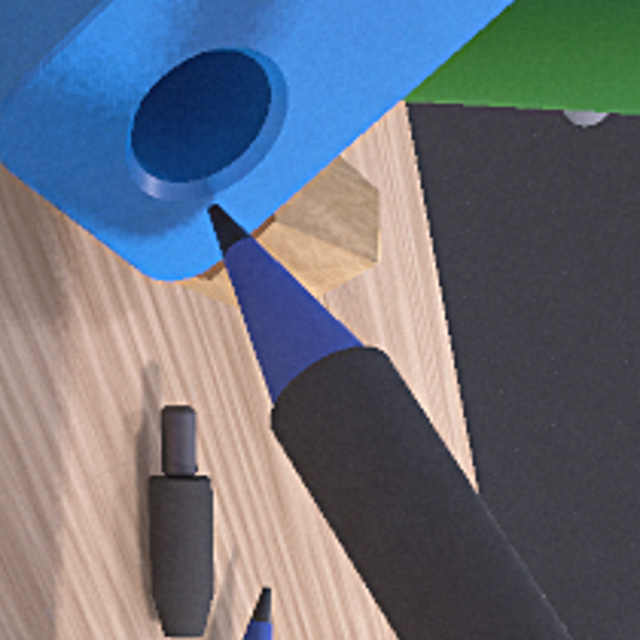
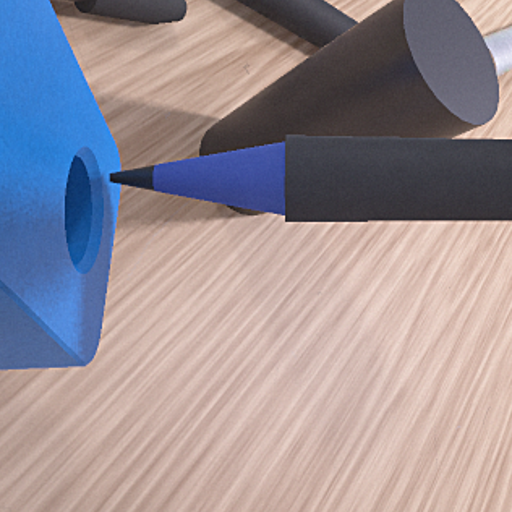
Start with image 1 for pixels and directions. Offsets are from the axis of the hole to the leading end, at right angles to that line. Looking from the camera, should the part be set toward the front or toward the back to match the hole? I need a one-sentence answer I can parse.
It should be set toward the front.
